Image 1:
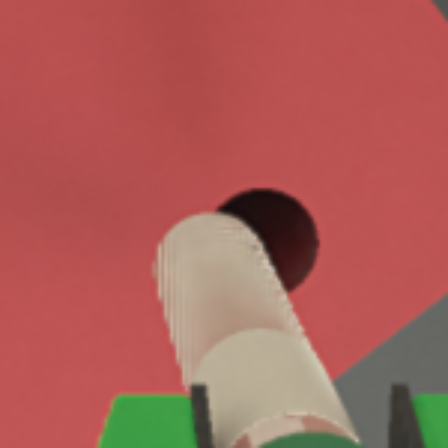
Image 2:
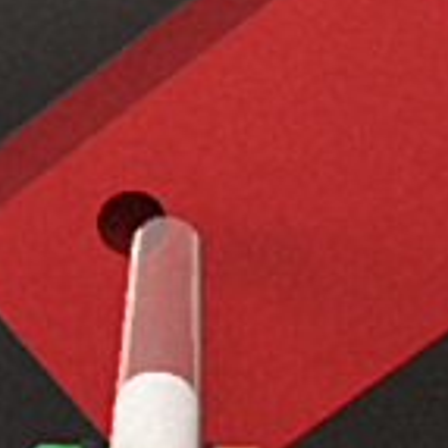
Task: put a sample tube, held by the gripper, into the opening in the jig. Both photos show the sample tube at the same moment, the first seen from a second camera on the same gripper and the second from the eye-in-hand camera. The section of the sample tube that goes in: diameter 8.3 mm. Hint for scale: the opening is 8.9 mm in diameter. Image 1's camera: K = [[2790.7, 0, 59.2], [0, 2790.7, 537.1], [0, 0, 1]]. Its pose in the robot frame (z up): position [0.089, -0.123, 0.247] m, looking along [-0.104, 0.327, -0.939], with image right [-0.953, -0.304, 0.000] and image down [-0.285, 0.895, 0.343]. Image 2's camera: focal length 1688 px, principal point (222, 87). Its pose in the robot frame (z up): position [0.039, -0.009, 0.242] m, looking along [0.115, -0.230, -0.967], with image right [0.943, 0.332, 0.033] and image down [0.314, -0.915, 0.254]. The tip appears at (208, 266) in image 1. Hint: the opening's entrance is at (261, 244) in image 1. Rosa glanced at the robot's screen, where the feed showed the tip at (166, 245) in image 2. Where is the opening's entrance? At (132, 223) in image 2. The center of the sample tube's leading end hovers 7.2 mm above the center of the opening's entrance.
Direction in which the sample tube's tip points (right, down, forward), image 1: [-0.02, -0.28, 0.96]
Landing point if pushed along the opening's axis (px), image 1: (204, 242)
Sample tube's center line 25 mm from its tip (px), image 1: (237, 339)
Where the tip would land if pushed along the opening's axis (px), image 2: (166, 225)
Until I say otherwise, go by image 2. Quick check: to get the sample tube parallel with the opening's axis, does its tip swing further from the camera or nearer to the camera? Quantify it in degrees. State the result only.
3.5° further
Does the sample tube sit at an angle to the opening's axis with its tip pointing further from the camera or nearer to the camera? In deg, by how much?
3.5° nearer
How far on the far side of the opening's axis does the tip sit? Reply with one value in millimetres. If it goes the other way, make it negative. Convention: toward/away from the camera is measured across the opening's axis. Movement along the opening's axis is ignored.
+0.1
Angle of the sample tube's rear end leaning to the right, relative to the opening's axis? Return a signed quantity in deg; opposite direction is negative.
-1.3
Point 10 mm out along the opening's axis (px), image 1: (270, 278)
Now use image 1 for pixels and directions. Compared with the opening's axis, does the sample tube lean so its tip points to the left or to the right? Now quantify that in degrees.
1.3° left
